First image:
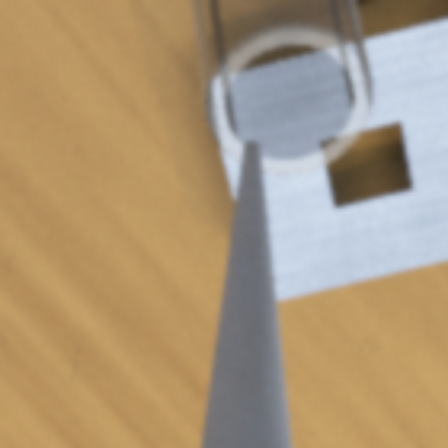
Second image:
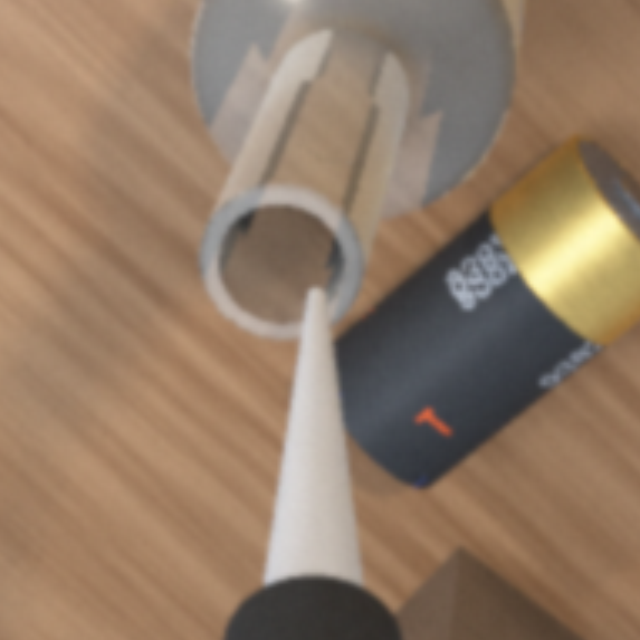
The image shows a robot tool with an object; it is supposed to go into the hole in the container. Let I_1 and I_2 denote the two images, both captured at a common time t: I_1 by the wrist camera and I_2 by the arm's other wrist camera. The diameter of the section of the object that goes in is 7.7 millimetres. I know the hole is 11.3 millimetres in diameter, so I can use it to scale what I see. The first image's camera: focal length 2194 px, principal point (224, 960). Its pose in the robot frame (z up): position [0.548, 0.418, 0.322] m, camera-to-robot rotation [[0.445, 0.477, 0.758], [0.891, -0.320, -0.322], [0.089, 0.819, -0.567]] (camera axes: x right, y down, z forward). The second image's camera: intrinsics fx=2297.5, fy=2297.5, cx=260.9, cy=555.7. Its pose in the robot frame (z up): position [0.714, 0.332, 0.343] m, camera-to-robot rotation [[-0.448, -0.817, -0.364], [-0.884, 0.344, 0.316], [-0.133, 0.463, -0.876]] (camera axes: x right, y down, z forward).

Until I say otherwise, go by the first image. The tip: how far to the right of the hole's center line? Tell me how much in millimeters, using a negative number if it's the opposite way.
-4

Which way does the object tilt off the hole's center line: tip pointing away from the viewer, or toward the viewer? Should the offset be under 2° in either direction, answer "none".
away

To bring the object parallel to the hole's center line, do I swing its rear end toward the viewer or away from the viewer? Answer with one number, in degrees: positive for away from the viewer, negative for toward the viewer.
6.7

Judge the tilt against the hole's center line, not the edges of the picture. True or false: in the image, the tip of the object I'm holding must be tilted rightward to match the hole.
False

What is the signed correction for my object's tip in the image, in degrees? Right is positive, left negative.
-5.1°
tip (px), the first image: (252, 149)
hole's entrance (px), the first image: (290, 103)
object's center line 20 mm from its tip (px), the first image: (249, 280)
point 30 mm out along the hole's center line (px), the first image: (330, 329)
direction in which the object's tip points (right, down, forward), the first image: [0.02, -0.76, 0.65]
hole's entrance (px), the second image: (281, 264)
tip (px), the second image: (317, 295)
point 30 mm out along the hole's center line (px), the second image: (232, 401)
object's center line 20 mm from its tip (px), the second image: (315, 412)
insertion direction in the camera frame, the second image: [0.13, -0.46, 0.88]
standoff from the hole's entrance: 6 mm
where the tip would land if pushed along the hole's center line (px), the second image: (325, 269)
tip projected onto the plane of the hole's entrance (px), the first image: (244, 103)
